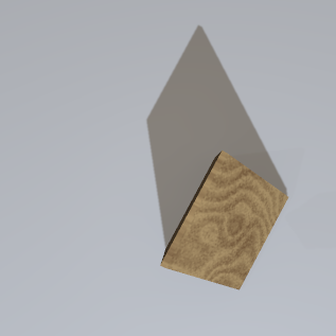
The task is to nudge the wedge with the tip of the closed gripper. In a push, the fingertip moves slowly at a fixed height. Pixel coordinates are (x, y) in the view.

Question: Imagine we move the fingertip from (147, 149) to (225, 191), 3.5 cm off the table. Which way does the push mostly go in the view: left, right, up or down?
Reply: right

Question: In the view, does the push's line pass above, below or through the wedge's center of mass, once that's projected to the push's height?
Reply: Above it

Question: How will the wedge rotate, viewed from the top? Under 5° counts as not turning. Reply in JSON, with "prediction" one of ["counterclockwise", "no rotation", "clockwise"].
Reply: {"prediction": "clockwise"}
